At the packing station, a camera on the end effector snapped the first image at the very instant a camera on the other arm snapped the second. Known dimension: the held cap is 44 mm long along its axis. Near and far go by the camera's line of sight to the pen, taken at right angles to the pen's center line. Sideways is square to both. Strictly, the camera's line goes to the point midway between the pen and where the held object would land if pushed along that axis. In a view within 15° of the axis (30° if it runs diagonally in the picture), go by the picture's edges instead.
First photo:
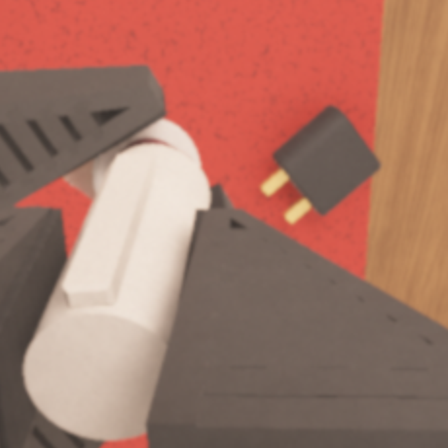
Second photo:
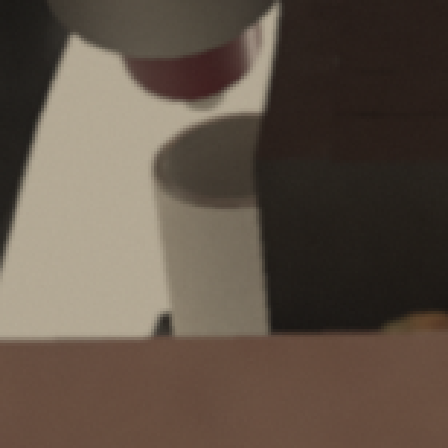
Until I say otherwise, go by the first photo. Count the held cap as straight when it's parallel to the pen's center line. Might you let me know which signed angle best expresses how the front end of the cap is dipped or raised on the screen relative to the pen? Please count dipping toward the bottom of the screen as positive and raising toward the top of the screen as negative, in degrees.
-24°

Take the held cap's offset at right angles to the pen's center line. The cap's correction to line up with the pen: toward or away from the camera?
Away

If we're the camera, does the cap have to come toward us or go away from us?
away from us

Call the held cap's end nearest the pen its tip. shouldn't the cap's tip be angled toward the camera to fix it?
yes

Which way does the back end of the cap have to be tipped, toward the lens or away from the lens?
Away from the lens
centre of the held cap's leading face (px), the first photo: (156, 194)
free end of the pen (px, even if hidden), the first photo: (181, 191)
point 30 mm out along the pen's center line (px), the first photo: (263, 235)
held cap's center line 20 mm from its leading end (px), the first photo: (137, 261)
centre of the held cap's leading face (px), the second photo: (242, 154)
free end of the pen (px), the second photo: (204, 92)
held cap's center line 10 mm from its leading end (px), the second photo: (253, 254)
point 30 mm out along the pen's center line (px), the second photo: (244, 259)
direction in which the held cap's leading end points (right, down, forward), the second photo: [-0.05, -0.92, -0.39]
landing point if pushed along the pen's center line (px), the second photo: (238, 132)
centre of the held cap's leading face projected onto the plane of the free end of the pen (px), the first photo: (149, 190)
